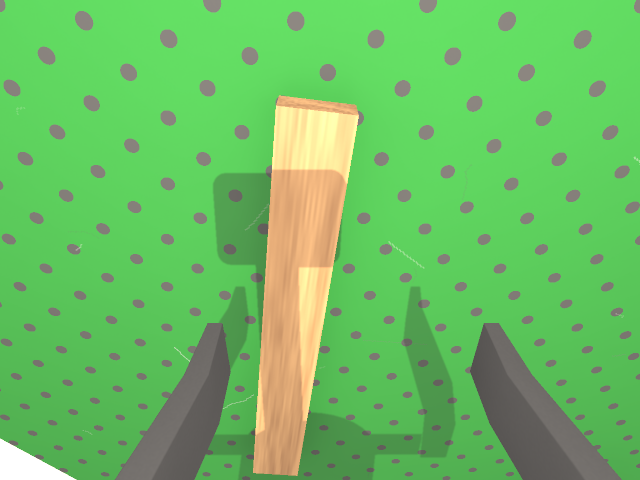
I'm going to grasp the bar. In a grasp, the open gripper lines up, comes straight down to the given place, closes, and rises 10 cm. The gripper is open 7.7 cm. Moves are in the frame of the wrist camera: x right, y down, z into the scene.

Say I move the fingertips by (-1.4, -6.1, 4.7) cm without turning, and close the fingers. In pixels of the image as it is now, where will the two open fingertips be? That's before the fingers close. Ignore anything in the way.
(218, 173) and (401, 173)

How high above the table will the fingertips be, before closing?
1.9 cm

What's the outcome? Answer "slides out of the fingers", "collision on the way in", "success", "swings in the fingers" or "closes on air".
closes on air
